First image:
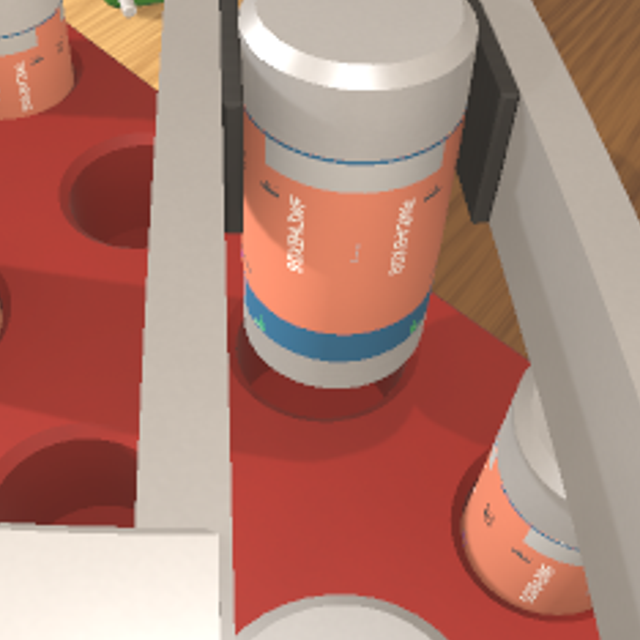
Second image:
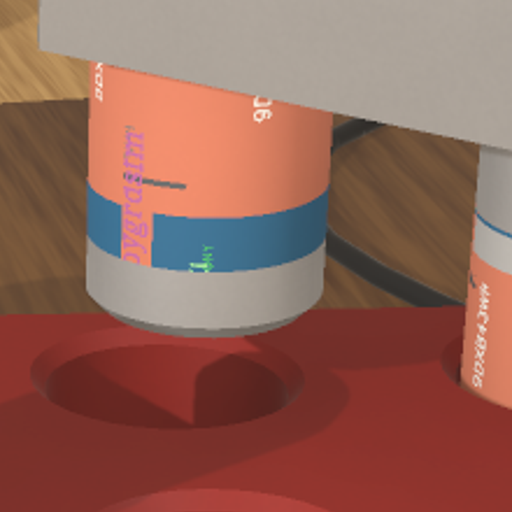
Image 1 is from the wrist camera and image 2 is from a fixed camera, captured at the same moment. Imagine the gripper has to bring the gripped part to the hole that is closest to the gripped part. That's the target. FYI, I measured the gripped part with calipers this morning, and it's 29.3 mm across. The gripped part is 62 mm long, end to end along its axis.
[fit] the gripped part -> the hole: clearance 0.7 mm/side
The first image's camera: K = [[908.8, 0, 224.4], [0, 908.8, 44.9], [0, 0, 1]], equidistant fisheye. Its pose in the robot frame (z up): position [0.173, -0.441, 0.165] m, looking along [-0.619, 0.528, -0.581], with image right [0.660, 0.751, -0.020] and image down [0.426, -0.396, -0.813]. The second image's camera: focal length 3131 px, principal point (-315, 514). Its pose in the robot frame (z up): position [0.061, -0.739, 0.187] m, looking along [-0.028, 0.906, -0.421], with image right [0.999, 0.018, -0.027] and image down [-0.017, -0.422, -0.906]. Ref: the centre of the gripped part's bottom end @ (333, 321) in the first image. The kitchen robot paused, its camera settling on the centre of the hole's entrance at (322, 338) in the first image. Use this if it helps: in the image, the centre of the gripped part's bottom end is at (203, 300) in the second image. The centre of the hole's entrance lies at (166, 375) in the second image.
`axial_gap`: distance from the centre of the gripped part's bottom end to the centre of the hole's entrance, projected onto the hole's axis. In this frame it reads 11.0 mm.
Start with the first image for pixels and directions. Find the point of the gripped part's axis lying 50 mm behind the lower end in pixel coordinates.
(354, 81)

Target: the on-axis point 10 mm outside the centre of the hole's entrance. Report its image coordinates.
(326, 304)

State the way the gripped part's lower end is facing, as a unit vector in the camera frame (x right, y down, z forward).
[0.03, 0.82, 0.58]

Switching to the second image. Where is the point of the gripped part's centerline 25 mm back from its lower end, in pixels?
(210, 109)

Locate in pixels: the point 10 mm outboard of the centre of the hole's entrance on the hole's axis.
(169, 301)

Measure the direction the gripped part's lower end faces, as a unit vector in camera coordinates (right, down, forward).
[0.04, 0.91, 0.42]

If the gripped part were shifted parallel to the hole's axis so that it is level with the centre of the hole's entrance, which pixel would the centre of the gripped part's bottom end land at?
(199, 381)

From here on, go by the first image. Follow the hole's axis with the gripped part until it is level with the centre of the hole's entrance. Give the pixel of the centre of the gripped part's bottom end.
(328, 359)

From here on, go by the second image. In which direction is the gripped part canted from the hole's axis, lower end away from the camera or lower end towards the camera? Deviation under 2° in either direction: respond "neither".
neither

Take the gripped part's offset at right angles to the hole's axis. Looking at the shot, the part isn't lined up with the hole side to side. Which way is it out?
Right

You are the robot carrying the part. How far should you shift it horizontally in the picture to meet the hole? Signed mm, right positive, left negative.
-4 mm
